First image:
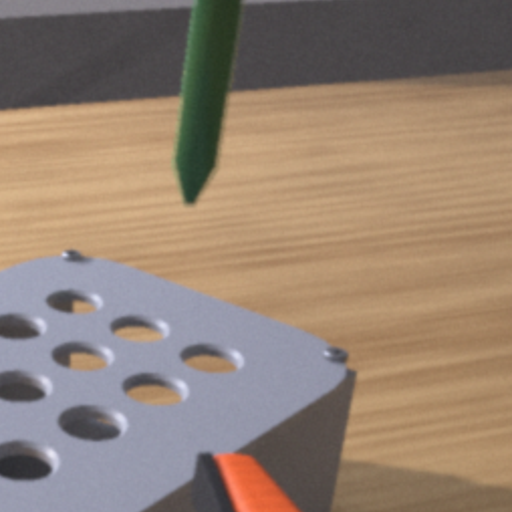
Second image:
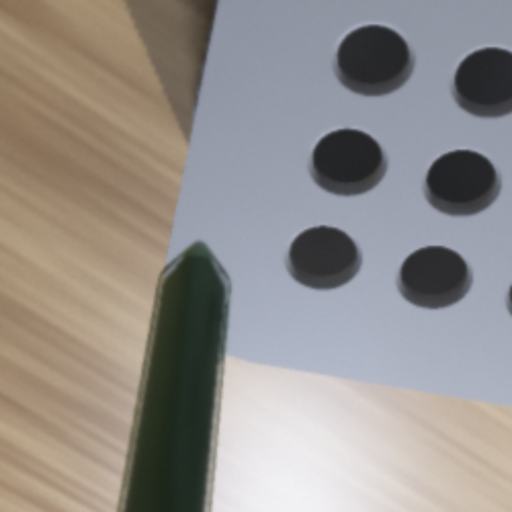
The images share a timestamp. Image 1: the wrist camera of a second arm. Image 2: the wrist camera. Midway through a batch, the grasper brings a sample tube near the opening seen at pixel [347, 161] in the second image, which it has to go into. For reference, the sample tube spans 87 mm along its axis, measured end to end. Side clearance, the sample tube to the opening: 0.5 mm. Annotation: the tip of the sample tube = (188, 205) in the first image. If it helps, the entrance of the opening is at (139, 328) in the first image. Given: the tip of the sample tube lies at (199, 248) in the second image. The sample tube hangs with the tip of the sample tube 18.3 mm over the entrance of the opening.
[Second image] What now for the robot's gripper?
Swing the sample tube's back end 3 deg farther from the camera, pivoting on its tip. Shift the sample tube 18 mm right and 2 mm closer to the camera. Then guide it straight in.
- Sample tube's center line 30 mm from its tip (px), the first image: (212, 47)
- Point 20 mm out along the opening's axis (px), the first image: (148, 227)
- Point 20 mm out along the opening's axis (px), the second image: (350, 254)
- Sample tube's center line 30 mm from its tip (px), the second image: (176, 421)
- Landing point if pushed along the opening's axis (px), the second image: (211, 164)
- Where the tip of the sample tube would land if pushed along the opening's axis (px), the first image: (179, 293)
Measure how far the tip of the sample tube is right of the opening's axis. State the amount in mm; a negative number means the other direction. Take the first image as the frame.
7
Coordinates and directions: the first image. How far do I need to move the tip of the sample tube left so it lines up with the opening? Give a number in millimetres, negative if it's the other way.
7
